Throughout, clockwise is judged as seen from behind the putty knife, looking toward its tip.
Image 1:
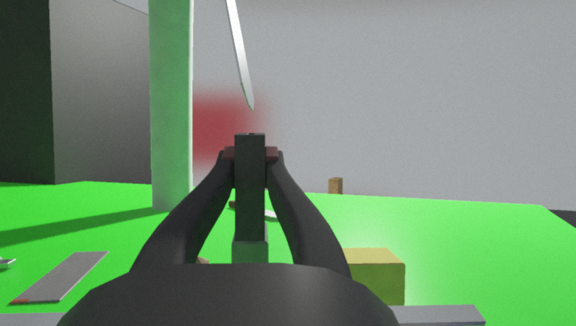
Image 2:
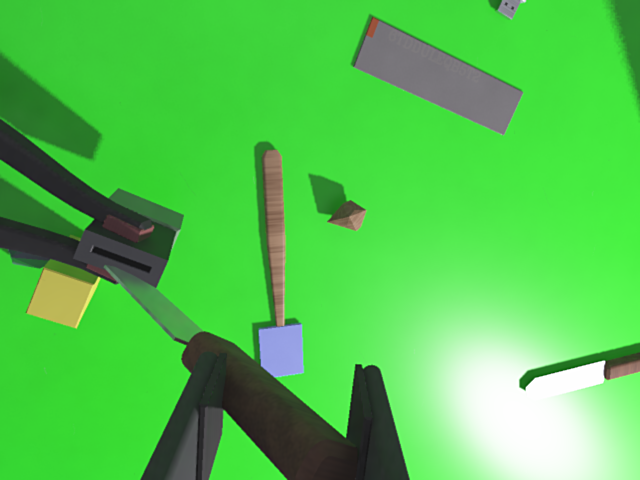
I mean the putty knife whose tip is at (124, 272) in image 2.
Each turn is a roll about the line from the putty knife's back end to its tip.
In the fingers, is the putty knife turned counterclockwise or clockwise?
clockwise
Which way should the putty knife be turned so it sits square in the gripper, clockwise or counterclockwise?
counterclockwise
